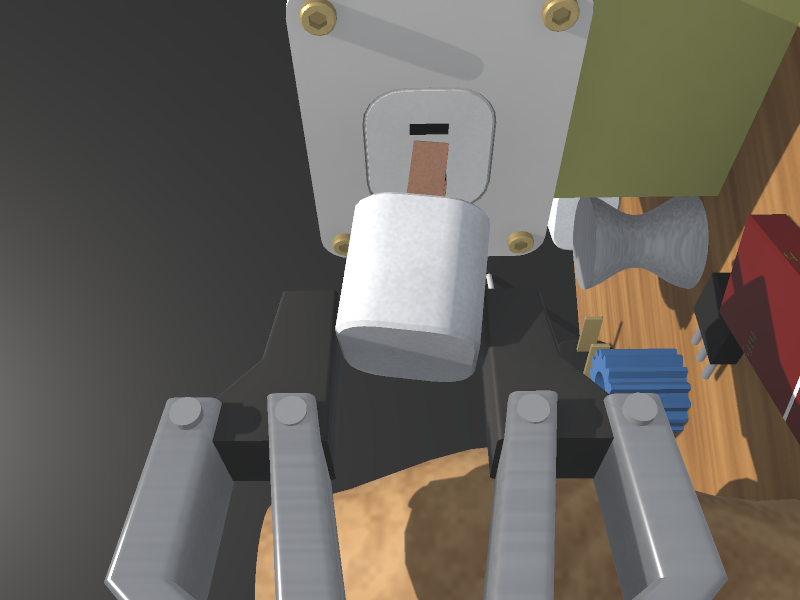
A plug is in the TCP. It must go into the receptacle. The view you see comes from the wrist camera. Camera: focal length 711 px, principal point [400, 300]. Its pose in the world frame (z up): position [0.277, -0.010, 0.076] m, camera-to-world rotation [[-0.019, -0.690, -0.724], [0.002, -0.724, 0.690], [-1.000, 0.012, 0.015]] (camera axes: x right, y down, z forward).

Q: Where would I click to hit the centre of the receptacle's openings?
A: [428, 154]
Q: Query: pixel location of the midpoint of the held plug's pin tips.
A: [431, 162]
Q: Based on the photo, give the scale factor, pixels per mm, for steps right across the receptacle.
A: 5.1
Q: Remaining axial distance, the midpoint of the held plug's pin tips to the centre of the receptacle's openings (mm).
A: 6.1 mm
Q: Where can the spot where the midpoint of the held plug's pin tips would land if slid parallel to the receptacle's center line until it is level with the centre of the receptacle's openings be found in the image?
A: [430, 140]
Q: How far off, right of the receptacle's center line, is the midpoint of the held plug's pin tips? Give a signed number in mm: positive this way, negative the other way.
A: 0.4
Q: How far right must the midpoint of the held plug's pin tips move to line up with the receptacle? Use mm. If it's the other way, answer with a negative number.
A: -0.4
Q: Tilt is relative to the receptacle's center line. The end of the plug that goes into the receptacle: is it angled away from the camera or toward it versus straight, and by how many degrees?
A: Toward the camera, 15°
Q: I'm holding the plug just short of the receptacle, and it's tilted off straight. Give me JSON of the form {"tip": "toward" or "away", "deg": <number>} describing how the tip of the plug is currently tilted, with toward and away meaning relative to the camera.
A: {"tip": "toward", "deg": 15}
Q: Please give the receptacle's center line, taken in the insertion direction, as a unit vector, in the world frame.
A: [0.12, 0.99, 0.00]
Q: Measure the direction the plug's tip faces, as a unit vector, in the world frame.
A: [0.37, 0.92, -0.13]
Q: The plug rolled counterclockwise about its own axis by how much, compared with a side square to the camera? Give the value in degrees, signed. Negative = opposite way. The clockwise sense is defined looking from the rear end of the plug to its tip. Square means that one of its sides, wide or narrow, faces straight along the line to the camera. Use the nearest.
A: 4
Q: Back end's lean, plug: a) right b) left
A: b
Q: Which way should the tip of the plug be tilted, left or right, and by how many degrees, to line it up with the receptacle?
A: Left, 8 degrees
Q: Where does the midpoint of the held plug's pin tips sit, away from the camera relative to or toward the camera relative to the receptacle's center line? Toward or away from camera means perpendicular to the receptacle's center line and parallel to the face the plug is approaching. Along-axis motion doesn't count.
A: toward
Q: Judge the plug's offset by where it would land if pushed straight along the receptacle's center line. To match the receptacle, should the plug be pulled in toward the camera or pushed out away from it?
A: Pushed out
